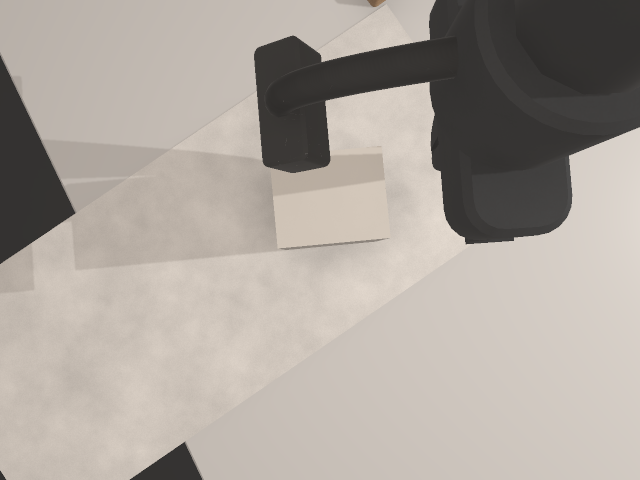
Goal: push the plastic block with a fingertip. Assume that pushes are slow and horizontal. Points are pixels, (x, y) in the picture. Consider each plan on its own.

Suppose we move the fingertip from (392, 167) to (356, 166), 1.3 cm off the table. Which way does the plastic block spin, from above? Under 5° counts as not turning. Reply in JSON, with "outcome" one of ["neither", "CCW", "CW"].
{"outcome": "CCW"}

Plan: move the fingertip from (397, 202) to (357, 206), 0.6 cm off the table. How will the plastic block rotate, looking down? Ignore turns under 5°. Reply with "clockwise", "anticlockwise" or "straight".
straight

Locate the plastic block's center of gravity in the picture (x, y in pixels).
(328, 203)
